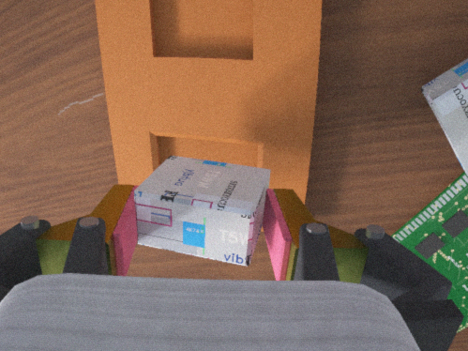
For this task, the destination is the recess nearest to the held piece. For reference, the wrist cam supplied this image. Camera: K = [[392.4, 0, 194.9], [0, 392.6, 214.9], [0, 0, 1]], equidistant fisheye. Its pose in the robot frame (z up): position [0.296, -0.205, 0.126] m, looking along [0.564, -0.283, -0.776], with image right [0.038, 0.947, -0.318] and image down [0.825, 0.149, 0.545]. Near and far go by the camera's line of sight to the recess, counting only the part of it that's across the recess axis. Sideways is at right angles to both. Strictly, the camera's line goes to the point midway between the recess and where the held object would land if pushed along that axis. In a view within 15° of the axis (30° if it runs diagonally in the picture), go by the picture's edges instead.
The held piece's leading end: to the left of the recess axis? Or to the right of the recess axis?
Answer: right
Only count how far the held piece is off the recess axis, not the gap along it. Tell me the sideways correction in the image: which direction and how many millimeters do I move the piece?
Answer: Left, 6.9 mm
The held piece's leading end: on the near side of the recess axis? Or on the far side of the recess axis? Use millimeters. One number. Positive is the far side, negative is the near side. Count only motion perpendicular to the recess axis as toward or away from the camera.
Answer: -5.2
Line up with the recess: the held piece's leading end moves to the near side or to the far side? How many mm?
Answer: far side, 5.2 mm
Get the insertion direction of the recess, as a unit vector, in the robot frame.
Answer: [0.00, 0.00, -1.00]
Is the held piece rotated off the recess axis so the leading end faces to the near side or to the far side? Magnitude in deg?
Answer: far side, 5°
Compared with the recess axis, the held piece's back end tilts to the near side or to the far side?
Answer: near side
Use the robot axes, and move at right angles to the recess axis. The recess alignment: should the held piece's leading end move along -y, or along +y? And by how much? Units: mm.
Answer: -y, 8.6 mm
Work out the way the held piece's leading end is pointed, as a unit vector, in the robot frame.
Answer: [0.08, -0.01, -1.00]
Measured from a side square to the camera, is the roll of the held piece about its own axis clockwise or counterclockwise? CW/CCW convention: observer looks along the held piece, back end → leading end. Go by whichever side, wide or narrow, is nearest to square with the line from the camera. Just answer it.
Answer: counterclockwise
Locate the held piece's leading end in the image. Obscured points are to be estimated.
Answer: (218, 185)
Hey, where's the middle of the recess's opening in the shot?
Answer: (204, 169)
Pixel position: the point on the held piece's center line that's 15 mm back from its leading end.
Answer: (205, 205)
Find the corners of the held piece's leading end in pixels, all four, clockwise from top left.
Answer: (174, 157), (267, 170), (263, 213), (174, 198)
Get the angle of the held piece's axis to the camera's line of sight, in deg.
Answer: 29°
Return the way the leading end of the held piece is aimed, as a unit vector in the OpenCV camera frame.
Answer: [0.31, -0.48, 0.82]
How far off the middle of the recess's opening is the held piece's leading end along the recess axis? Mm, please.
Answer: 12.0 mm
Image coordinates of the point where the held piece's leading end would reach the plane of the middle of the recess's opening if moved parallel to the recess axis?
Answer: (228, 168)
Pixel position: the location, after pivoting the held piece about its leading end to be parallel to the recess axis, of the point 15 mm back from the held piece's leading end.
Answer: (205, 209)
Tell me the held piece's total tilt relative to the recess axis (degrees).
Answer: 5°
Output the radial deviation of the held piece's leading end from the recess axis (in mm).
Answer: 8.7 mm
